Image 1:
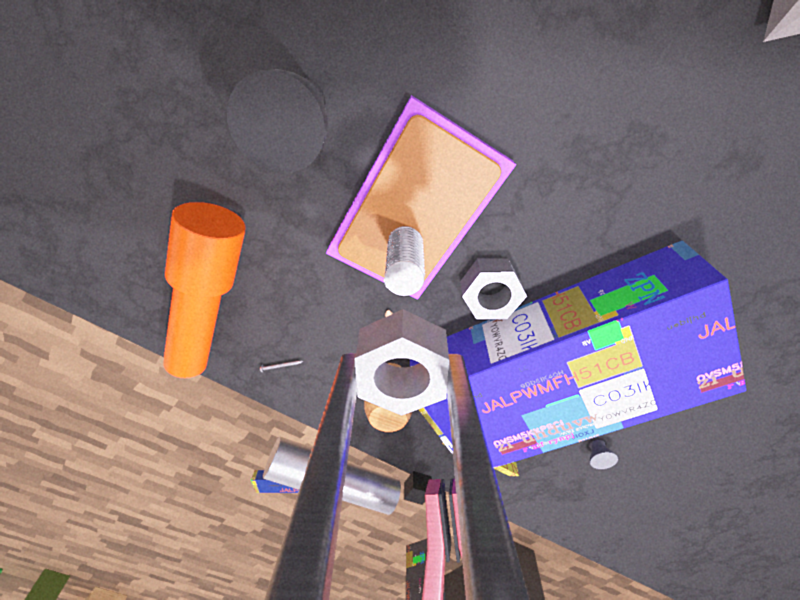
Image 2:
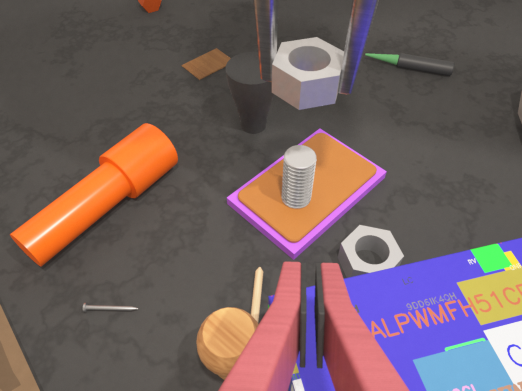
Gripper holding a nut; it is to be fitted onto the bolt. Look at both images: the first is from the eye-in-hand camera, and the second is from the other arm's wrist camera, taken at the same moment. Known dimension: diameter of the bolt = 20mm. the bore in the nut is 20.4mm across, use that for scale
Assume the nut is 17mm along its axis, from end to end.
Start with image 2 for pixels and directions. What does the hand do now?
It's lined up and straight, so push it straight on.
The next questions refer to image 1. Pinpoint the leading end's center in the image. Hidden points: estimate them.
[402, 347]
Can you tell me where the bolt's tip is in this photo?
[404, 279]
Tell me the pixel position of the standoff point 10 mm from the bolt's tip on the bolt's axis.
[404, 290]
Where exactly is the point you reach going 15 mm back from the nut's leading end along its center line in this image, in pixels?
[402, 375]
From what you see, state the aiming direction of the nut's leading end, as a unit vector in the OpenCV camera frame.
[0.02, -0.56, 0.83]
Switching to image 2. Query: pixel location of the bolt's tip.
[300, 155]
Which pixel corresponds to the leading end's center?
[306, 86]
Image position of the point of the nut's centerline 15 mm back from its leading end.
[309, 61]
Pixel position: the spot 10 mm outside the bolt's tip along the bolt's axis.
[301, 144]
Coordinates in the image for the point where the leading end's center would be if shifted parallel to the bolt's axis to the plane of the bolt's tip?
[300, 155]
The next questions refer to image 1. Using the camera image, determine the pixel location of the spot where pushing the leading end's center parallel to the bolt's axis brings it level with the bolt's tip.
[404, 279]
